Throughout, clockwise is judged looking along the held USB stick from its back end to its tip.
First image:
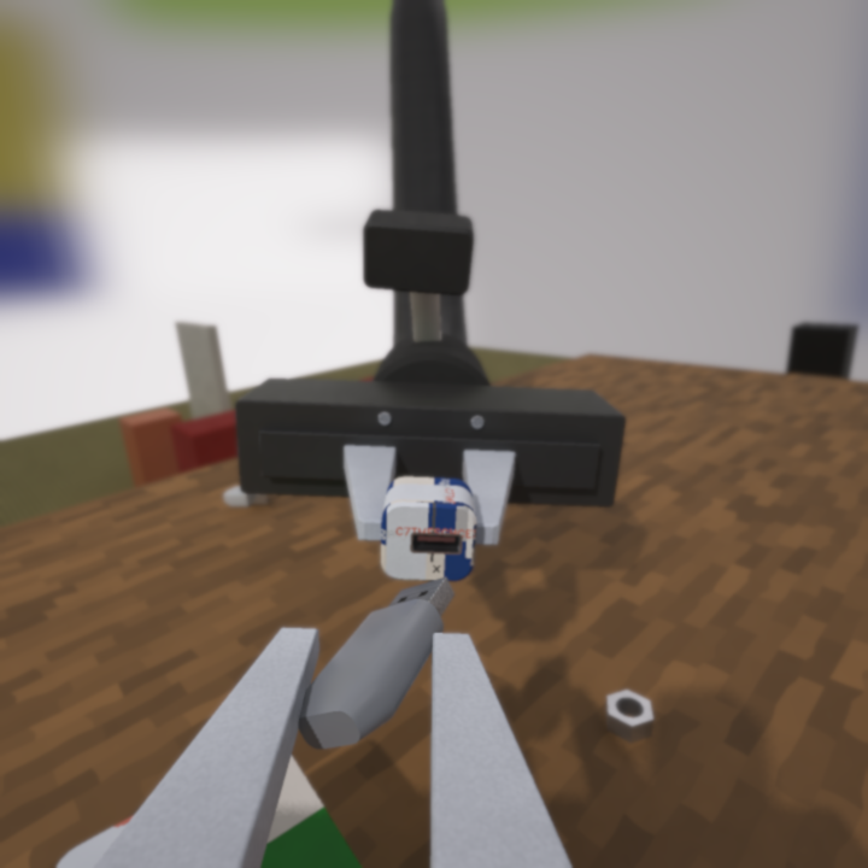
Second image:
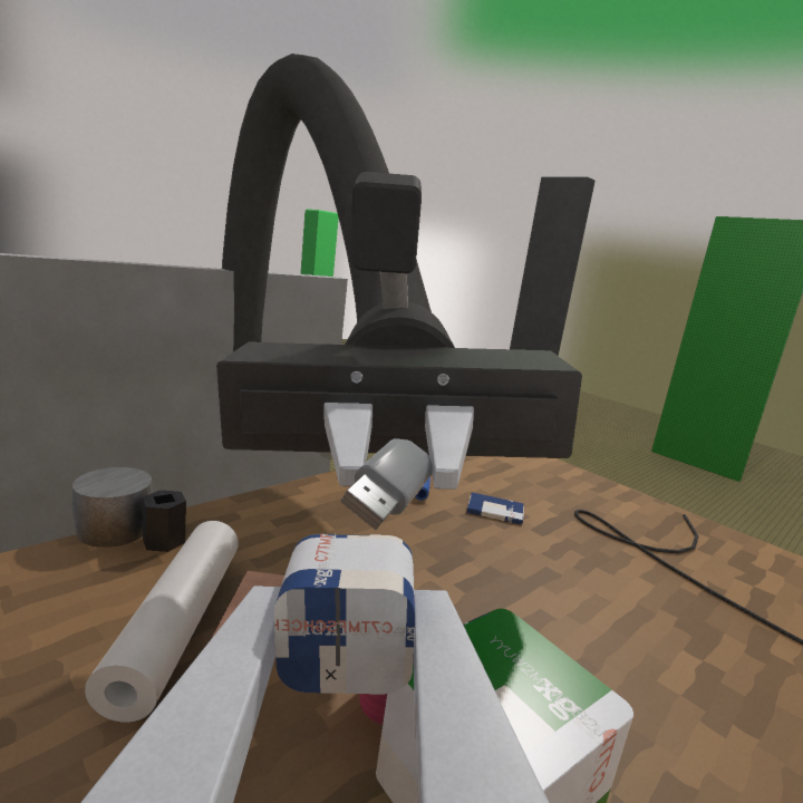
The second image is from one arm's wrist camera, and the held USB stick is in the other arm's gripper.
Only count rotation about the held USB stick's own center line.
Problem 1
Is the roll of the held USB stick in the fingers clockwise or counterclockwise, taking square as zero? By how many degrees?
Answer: counterclockwise, 30°

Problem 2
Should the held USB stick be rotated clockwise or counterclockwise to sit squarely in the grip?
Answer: clockwise
